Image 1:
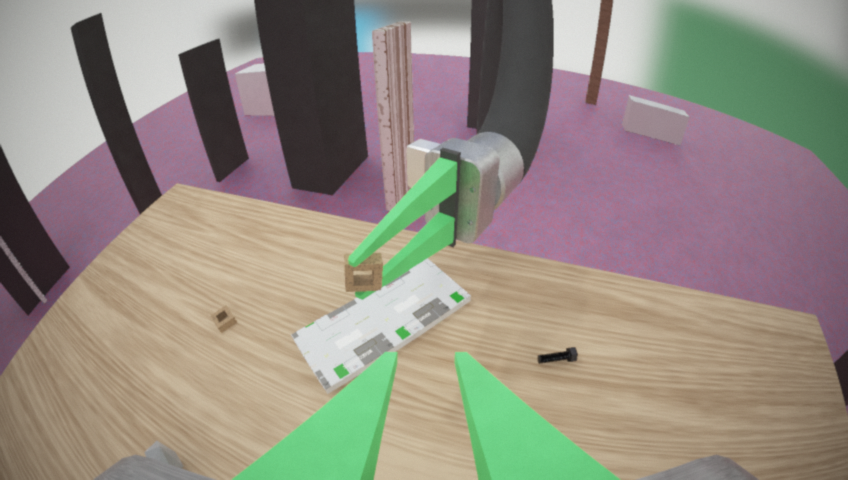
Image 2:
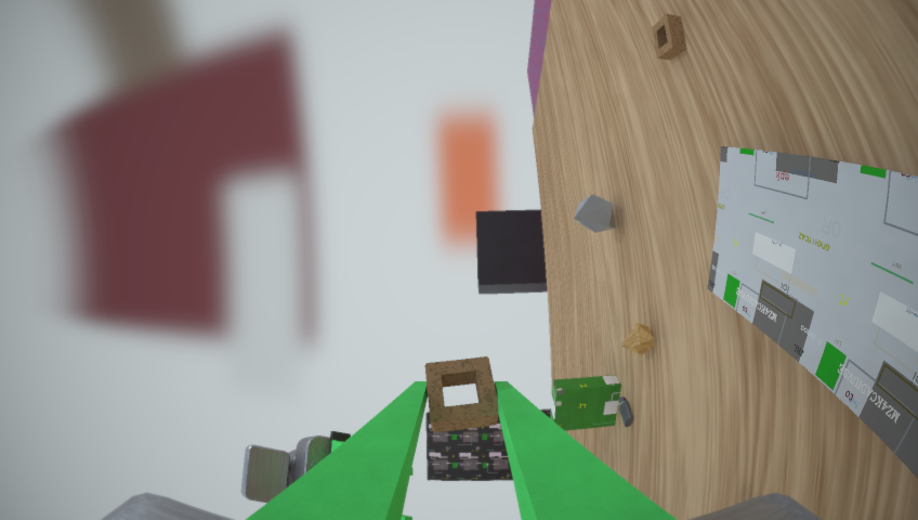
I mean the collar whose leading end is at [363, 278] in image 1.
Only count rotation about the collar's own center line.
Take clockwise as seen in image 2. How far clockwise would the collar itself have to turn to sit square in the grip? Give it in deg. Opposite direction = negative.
+7.5

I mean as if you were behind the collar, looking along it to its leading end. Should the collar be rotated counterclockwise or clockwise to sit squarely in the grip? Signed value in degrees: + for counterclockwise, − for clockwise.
-7.5
